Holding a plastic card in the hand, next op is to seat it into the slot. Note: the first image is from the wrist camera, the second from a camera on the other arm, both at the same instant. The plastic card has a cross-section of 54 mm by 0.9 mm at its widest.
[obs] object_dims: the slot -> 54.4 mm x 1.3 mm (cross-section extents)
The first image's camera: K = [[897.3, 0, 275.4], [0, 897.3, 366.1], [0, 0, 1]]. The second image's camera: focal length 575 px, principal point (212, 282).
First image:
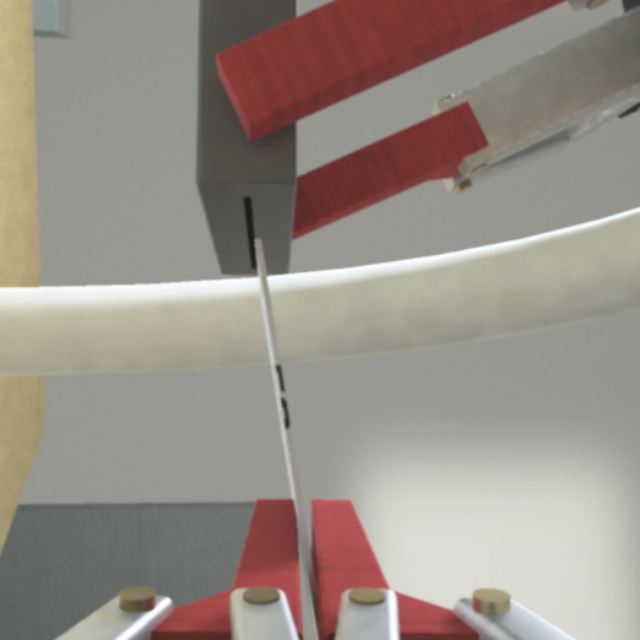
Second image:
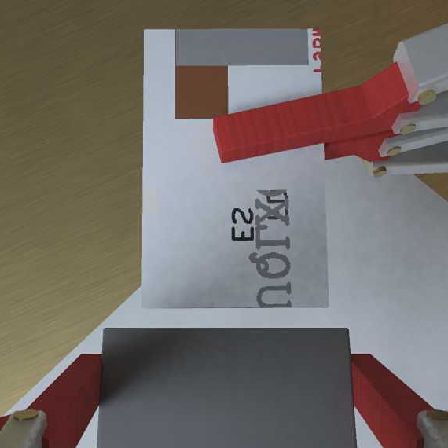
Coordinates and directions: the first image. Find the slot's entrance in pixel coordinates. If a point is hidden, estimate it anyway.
(251, 238)
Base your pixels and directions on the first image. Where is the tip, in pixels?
(260, 272)
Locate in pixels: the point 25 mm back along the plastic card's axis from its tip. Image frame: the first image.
(282, 408)
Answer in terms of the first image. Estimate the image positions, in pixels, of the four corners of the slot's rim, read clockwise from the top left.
(243, 198), (251, 198), (257, 268), (251, 268)
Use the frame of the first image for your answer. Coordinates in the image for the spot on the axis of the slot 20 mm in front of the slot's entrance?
(250, 345)
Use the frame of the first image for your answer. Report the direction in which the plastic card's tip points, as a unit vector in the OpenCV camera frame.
[-0.15, -0.98, 0.09]
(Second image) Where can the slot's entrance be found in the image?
(225, 332)
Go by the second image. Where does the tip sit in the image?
(235, 308)
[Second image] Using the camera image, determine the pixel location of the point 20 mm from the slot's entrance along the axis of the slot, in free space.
(225, 266)
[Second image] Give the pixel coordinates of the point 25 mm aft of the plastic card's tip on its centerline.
(234, 223)
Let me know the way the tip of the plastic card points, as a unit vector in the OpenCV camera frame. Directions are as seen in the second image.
[0.01, 0.99, -0.13]
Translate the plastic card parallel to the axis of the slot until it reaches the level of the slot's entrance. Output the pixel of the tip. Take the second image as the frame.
(235, 331)
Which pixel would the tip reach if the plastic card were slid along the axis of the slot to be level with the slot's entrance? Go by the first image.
(261, 235)
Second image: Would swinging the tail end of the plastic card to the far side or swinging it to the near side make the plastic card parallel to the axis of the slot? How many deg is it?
9.4° to the far side
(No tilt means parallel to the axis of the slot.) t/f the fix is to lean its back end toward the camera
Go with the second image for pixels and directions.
false
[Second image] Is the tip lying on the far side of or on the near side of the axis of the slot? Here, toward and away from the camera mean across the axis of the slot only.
Near side
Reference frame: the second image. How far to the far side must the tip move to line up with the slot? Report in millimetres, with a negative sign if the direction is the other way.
2
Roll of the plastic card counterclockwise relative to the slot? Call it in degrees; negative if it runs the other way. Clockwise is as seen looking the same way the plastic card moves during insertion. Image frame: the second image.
0.2
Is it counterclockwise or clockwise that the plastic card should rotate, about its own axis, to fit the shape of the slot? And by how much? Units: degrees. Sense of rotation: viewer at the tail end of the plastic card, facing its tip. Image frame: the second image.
0.2° clockwise
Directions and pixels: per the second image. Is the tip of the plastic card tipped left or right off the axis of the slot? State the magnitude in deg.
0.1° right
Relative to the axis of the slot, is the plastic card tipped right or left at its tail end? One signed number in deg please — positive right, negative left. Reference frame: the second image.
-0.1
